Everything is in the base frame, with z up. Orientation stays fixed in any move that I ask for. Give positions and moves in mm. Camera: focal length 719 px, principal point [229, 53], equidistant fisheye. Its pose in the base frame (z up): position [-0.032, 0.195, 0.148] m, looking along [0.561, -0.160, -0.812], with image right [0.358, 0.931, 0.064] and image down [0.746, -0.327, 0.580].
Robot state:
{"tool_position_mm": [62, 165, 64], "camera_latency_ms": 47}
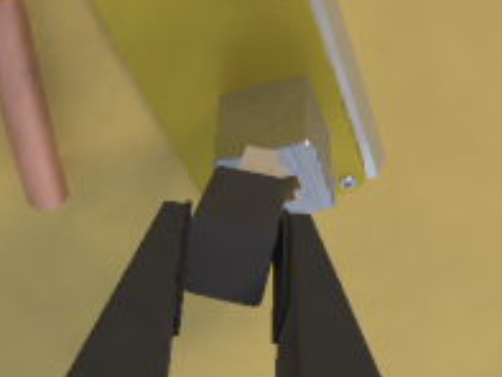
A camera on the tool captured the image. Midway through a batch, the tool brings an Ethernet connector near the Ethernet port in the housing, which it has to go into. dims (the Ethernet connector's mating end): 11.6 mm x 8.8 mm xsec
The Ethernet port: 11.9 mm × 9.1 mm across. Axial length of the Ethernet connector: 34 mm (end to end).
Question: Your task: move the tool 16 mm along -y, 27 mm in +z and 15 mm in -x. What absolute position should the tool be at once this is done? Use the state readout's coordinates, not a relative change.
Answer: [47, 149, 91]
